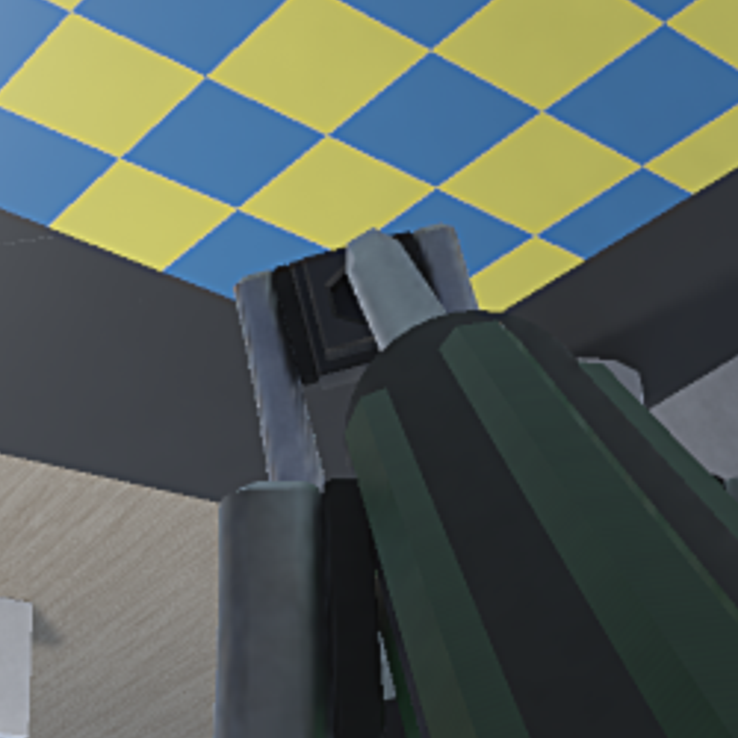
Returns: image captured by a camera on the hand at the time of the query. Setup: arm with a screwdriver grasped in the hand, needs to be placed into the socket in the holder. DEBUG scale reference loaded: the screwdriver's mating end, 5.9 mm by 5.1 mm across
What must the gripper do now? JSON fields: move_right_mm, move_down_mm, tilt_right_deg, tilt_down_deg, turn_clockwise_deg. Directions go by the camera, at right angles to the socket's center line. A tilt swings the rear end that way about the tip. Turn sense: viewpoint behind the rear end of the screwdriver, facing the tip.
{"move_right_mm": -1.8, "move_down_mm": -1.1, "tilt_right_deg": -5, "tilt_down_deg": -21, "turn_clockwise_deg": -15}
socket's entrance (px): (356, 293)
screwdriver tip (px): (372, 256)
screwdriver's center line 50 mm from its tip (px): (442, 383)
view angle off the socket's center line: 9.7 degrees
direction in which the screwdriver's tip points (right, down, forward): [0.00, -0.36, 0.93]
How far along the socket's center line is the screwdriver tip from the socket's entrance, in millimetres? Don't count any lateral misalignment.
Unclear from nearly end-on: probably 23 to 43 mm. A side view would settle it.
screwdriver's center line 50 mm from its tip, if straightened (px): (372, 112)
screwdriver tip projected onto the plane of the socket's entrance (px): (372, 302)
